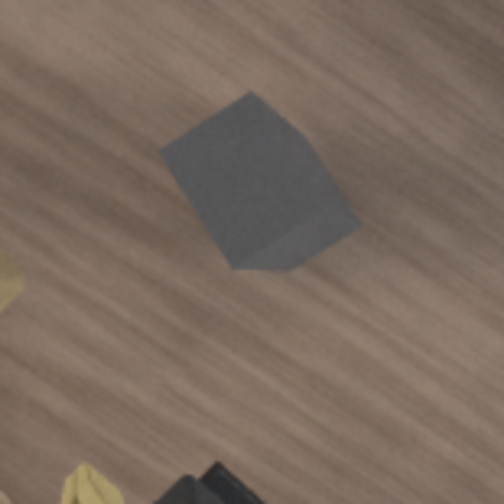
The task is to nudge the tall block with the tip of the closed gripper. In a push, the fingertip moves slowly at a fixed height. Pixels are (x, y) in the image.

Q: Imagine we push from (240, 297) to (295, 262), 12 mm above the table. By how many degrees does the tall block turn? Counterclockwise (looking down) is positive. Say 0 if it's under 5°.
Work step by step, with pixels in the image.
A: In the image, it goes mostly right.
The center of mass is at (274, 193). Projected to the push's height, it's at (293, 202).
The push's line passes below the center of mass.
Pushing right, below the center of mass, turns it counterclockwise.
Answer: 22
